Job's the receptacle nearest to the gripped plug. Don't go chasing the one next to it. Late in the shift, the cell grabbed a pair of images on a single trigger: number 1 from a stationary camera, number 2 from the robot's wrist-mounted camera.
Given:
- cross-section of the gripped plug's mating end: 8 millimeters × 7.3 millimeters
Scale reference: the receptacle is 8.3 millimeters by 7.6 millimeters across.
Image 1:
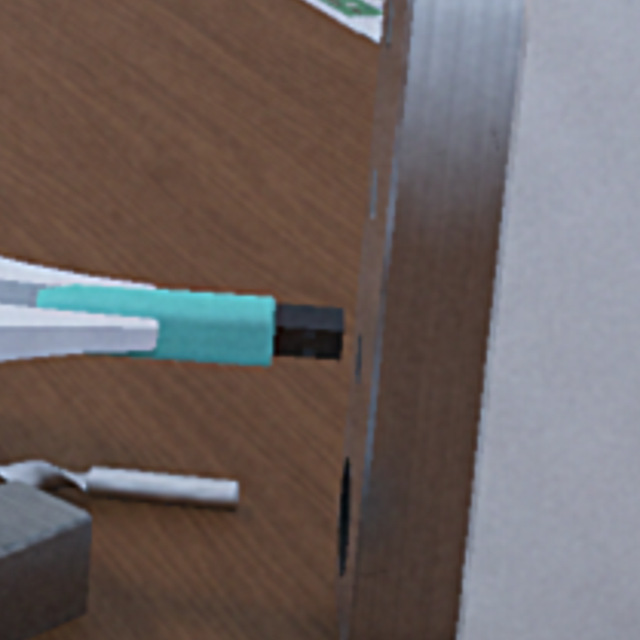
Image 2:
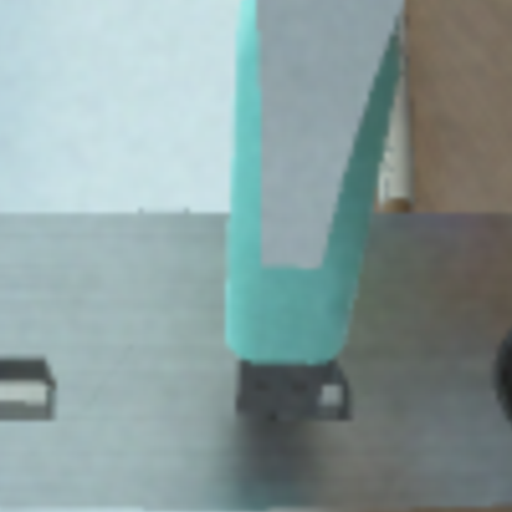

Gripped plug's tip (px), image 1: [342, 337]
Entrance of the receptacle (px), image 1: [359, 359]
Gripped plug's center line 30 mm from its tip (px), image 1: [168, 325]
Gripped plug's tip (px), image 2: [276, 382]
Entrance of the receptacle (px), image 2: [309, 389]
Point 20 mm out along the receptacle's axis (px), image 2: [327, 271]
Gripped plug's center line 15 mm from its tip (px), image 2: [287, 300]
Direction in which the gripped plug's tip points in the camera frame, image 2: [0.00, 0.58, 0.81]
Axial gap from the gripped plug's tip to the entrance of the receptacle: 3 mm
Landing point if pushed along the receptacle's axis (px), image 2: [275, 398]
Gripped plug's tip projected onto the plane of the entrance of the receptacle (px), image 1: [360, 338]
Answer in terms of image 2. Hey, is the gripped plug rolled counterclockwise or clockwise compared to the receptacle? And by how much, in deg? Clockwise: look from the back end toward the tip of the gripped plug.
Clockwise, 2°
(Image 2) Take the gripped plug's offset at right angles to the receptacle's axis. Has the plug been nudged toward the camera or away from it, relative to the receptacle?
Toward it
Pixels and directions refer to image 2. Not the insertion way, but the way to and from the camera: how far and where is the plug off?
2 mm too close to the camera
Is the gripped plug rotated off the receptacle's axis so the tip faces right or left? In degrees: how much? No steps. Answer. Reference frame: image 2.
Left, 1°
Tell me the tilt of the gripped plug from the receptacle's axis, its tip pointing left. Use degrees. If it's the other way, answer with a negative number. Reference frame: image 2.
1
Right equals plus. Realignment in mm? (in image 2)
3 mm
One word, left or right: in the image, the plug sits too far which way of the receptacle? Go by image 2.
left
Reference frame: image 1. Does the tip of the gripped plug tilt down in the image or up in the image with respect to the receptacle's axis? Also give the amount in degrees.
Down, 1°
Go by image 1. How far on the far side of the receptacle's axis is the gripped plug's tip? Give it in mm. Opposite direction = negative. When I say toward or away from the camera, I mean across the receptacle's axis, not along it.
0
